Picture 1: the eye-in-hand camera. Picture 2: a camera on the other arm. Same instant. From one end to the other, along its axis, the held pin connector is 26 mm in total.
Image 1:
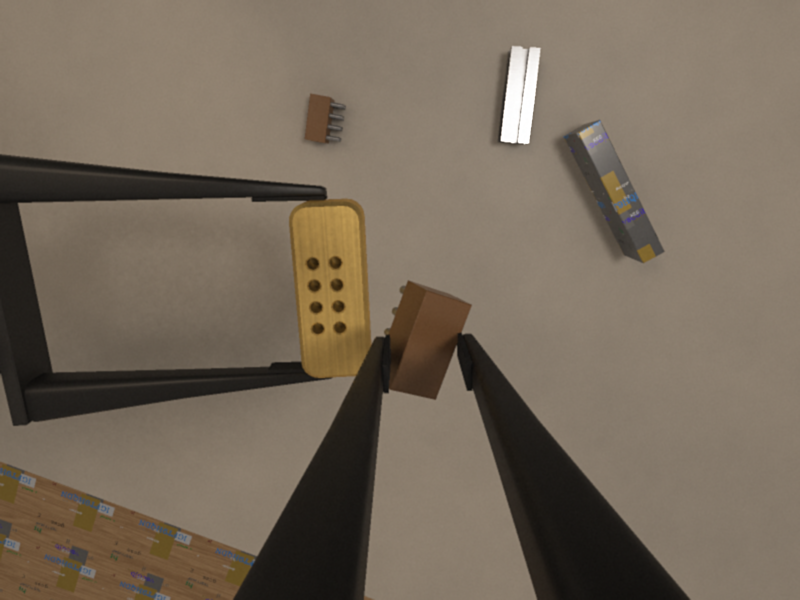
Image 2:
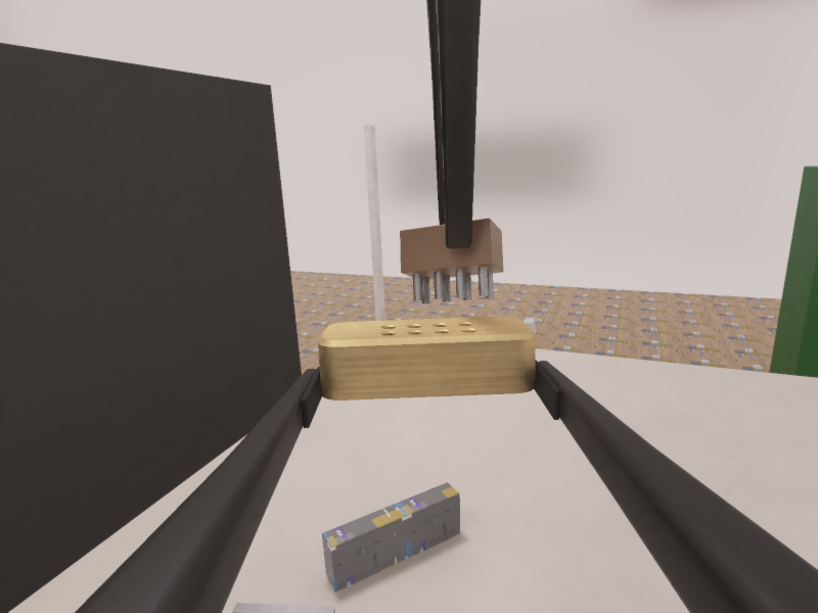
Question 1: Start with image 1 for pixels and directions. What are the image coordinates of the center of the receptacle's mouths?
(326, 296)
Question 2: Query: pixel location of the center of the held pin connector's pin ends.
(401, 324)
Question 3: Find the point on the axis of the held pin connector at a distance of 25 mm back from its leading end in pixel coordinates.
(431, 346)
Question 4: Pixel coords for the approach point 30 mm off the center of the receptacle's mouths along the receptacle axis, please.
(316, 321)
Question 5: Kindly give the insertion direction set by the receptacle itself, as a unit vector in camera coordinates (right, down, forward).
[-0.03, -0.25, 0.97]
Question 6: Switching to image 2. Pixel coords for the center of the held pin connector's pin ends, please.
(453, 299)
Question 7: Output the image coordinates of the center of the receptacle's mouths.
(428, 328)
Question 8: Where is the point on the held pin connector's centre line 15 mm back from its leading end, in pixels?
(452, 258)
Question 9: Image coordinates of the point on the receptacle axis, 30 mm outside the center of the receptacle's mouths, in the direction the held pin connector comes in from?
(425, 230)
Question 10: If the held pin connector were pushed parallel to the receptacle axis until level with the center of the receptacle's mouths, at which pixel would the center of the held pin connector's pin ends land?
(453, 309)
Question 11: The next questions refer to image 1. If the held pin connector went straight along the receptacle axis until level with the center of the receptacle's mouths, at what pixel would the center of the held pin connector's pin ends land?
(401, 321)
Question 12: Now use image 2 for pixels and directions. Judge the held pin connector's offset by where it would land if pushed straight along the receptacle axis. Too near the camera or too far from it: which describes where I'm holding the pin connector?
Too far from it.
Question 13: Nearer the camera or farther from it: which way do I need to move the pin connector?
Nearer the camera.
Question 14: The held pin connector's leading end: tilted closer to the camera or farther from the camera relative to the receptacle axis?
Closer
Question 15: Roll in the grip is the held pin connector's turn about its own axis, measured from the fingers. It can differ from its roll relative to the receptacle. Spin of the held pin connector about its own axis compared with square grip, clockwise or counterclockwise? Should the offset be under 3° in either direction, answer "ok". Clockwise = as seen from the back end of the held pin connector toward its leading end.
Clockwise
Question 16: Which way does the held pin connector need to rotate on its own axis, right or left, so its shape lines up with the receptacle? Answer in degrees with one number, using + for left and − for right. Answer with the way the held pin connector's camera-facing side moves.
-23
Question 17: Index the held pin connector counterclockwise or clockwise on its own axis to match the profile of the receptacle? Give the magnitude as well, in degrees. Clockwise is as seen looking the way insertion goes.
Counterclockwise, 23°
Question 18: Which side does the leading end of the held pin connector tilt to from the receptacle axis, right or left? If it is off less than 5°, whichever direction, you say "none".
none
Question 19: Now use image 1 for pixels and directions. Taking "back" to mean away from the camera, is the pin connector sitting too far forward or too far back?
too far back
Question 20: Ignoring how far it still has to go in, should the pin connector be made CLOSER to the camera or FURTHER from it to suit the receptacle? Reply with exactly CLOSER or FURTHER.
CLOSER
